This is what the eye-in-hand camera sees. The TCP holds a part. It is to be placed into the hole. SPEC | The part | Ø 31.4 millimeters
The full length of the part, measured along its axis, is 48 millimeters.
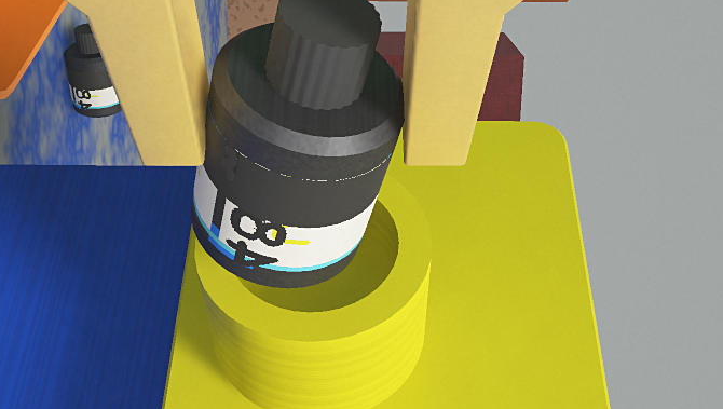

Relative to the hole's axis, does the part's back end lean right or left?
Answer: right
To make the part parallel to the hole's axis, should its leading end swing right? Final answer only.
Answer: yes
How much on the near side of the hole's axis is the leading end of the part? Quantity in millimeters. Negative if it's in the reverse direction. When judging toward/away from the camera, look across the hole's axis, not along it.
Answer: 6.6
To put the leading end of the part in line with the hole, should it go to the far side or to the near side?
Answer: far side
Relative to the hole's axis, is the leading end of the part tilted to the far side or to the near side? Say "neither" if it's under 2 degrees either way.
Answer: neither
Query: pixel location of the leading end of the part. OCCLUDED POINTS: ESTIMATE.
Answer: [275, 226]
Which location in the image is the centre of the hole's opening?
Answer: [313, 241]
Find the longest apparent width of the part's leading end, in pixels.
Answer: 149
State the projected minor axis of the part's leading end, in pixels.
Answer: 110
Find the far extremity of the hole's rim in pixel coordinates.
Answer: [307, 178]
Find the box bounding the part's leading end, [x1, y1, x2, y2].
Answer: [201, 173, 347, 286]
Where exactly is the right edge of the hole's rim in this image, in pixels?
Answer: [398, 234]
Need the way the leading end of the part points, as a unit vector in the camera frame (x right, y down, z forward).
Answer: [-0.22, 0.64, 0.73]
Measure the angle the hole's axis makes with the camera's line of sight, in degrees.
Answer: 39
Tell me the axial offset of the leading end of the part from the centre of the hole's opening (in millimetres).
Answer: 13.5
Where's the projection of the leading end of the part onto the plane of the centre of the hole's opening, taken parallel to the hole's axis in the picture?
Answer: [280, 270]
